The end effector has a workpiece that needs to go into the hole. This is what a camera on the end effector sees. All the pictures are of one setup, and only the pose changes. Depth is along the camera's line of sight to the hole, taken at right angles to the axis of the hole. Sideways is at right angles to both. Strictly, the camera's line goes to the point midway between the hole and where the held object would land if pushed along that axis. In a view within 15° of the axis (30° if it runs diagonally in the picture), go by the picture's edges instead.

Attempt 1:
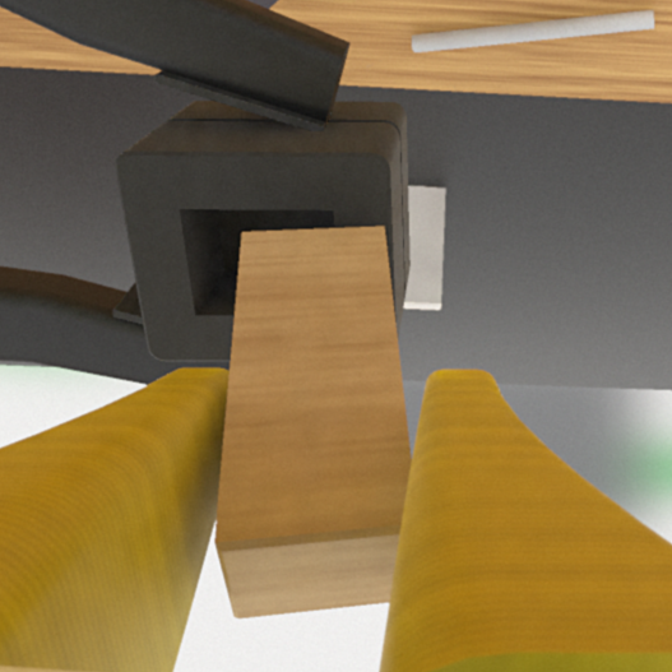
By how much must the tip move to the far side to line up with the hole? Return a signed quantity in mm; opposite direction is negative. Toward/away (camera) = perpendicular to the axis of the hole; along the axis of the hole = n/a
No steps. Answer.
4.2
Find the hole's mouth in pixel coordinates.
(262, 264)
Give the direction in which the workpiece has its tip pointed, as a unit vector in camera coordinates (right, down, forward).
[-0.15, -0.66, 0.73]

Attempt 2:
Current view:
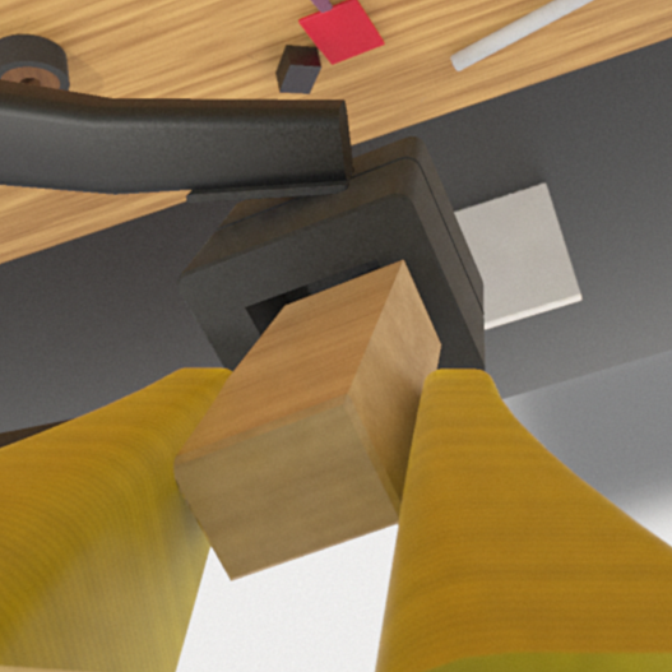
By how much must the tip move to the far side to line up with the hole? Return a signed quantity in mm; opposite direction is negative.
3.2
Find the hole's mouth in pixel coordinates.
(334, 330)
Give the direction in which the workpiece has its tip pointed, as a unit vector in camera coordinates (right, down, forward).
[0.03, -0.29, 0.96]

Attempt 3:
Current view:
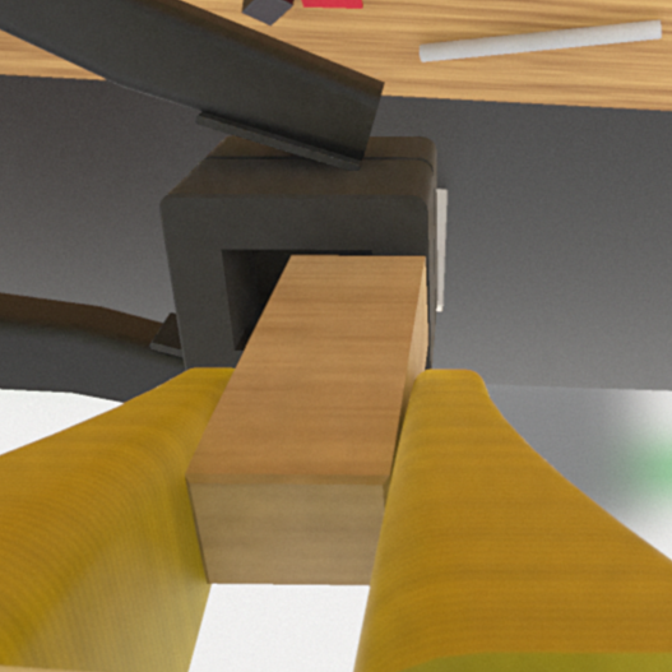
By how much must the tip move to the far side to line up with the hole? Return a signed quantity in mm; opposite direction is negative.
3.9
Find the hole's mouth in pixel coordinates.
(301, 301)
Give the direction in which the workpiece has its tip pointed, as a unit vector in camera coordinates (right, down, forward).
[0.02, -0.46, 0.89]

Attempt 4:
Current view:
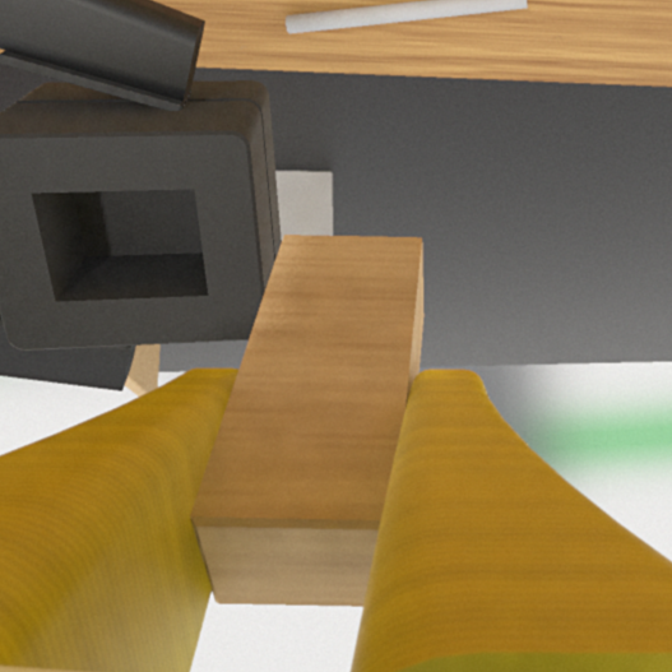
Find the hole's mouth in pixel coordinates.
(123, 246)
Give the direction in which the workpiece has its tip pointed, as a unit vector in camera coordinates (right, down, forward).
[0.01, -0.61, 0.79]
